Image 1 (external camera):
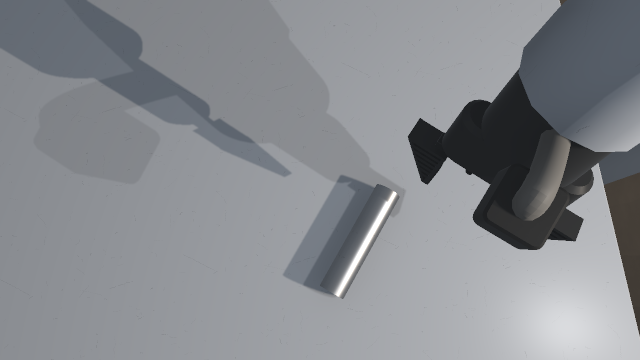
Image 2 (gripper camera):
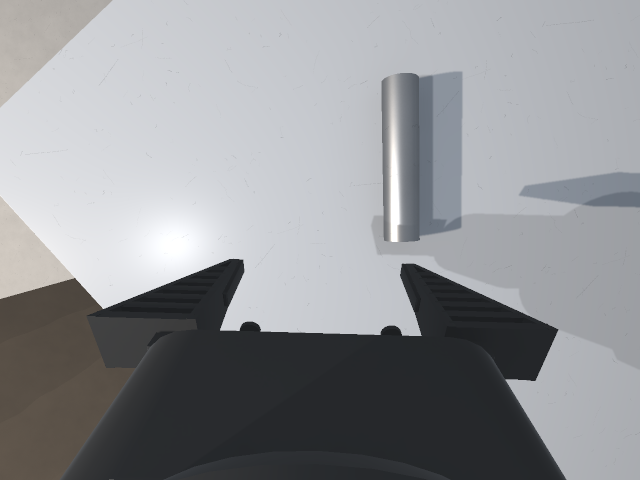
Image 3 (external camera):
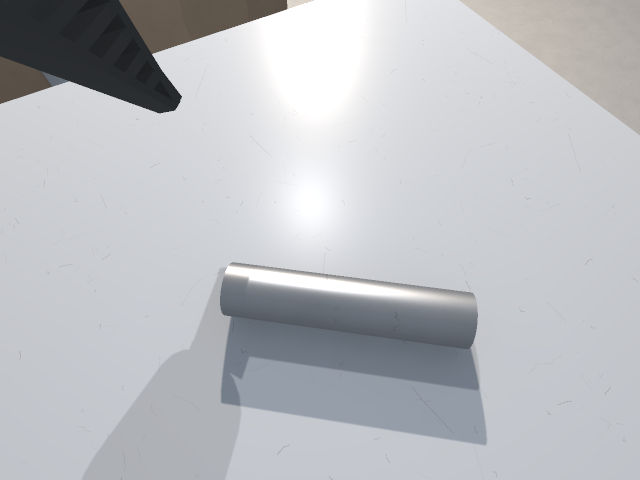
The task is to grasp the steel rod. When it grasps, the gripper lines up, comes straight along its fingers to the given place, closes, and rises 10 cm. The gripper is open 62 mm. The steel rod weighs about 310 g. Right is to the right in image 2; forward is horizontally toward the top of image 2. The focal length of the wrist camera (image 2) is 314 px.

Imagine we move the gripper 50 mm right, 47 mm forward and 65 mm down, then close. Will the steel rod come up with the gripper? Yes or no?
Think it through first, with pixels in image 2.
Open fingertips: (354, 166) and (461, 168)
Their height above the table: 29 mm
Way in: clear.
Between the pads: nothing. They close 6 mm short of it.
Answer: No
